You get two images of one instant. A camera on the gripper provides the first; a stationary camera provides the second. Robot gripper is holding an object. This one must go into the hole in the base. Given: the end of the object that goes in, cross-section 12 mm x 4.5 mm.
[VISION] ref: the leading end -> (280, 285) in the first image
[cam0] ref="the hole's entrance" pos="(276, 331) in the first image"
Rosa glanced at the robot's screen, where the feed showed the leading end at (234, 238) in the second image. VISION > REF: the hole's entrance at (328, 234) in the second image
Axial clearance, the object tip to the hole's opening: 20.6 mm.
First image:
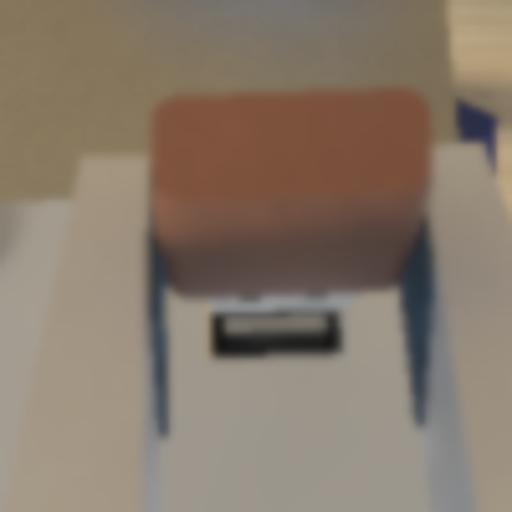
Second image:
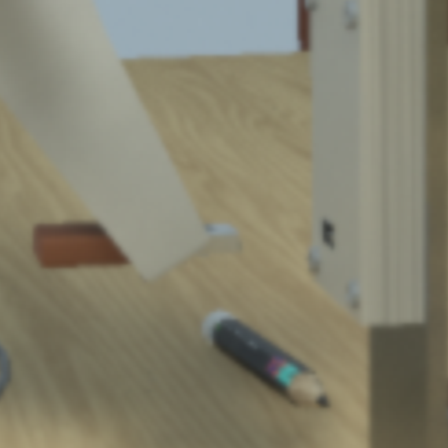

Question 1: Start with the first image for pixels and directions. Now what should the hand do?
It's lined up and straight, so guide it straight in.
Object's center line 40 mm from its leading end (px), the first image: (291, 155)
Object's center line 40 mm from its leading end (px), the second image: (51, 245)
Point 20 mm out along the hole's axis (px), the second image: (237, 238)
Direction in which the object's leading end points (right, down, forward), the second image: [0.99, -0.04, 0.14]
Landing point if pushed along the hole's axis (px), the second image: (328, 234)
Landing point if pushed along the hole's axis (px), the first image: (276, 331)
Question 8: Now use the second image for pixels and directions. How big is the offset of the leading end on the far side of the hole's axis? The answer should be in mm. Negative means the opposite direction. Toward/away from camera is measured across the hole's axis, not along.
0.0
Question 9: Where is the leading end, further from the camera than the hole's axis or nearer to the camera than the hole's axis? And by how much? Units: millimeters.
0.0 mm
